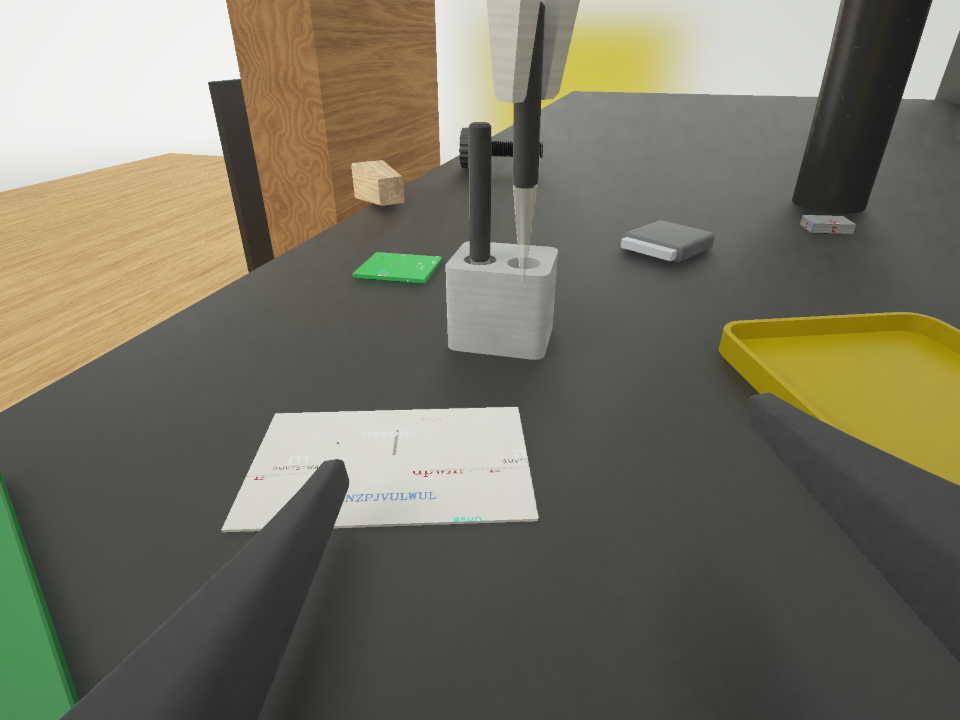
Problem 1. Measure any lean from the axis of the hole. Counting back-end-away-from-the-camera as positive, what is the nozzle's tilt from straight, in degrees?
-3.9 degrees

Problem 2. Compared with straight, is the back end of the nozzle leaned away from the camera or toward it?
Toward the camera

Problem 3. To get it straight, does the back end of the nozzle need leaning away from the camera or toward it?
Away from the camera

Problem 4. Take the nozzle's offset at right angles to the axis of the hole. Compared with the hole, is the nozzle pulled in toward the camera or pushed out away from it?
Pulled in
